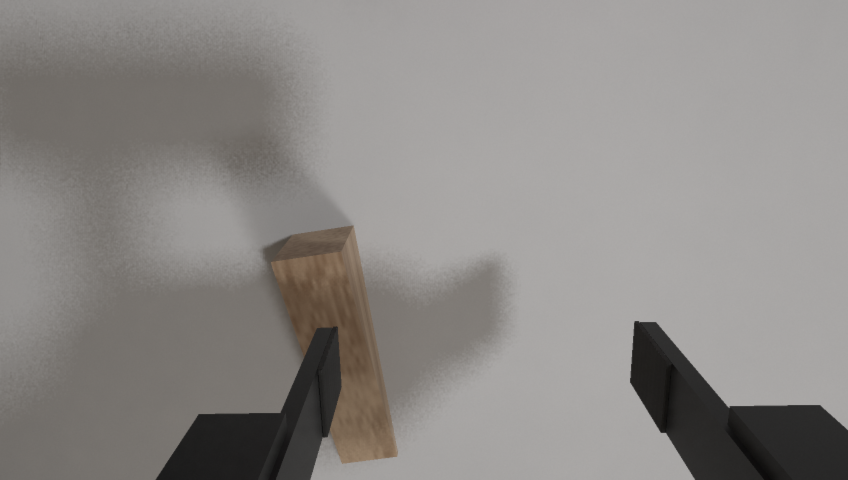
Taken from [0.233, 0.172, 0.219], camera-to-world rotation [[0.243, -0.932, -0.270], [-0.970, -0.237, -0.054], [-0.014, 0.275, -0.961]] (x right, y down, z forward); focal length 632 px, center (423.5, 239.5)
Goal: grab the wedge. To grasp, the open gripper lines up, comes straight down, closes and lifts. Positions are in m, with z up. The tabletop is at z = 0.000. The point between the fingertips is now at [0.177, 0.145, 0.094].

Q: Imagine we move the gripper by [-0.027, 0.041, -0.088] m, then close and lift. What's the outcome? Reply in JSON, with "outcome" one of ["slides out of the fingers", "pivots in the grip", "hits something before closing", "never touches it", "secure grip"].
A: {"outcome": "secure grip"}
